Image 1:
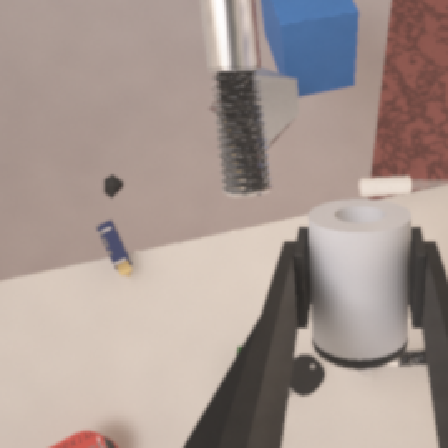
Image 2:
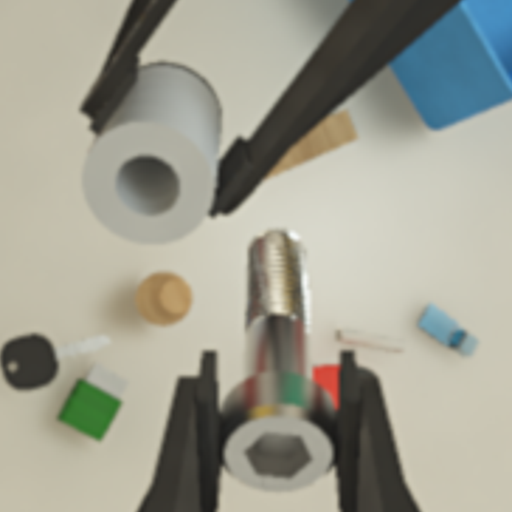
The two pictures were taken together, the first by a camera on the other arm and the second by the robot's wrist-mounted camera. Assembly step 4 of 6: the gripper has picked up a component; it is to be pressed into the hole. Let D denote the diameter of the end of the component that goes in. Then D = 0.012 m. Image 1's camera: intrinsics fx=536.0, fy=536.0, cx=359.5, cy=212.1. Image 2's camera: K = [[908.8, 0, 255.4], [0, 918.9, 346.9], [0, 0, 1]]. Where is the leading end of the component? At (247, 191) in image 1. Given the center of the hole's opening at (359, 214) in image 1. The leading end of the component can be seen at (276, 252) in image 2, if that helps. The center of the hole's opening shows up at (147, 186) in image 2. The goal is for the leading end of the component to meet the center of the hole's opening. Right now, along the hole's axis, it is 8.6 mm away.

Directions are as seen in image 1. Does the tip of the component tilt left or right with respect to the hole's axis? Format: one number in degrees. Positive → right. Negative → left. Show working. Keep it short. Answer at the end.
Tip at (247, 191)
30 mm back along its center line: (233, 61)
If it were straight, that would be at (238, 61)
The difference has a component of 5.4 px left
At about 4.58 px/mm, that's 5.4 / 4.58 = 1.2 mm
Its rear end leans asin(1.2 / 30) = 2° that way, so its tip points right
=> 2
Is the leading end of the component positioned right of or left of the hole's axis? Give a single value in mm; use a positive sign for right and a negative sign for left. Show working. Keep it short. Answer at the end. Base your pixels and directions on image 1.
Tip at (247, 191), hole at (359, 214)
Gap along the axis ≈ 8.6 mm
Pushed straight in, it lands at (249, 225)
Its miss has a component of 110.3 px left
Scale that way ≈ 4.0 px/mm
Offset = 110.3 / 4.0 = 27.6 mm
=> -27.6
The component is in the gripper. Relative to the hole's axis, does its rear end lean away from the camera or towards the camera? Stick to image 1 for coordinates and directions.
Away
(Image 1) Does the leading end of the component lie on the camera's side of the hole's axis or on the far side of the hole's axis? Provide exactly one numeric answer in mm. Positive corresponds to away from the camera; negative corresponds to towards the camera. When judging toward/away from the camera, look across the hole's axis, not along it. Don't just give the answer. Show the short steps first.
Image 1: tip at (247, 191), hole at (359, 214)
Image 2: tip at (276, 252), hole at (147, 186)
Let g be the gap along the axis, d the offset away from image 1's camera, and s the offset to the right in image 1
s ≈ -27.6 mm
In image 1 it looks 5.4 mm out along the axis: 0.95 g + 0.32 d + 0.03 s = 5.4
In image 2 it looks 5.2 mm out along the axis: 0.43 g + 0.87 d - 0.23 s = 5.2
Solving: g = 8.4 mm, d = -5.5 mm
=> -5.5
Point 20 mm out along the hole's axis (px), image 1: (359, 137)
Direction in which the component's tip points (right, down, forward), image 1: [0.04, 0.96, 0.27]
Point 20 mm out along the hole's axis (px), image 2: (135, 232)
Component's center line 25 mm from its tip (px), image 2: (277, 328)
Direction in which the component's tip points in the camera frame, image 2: [0.01, -0.62, 0.79]
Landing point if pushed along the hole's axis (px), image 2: (276, 232)
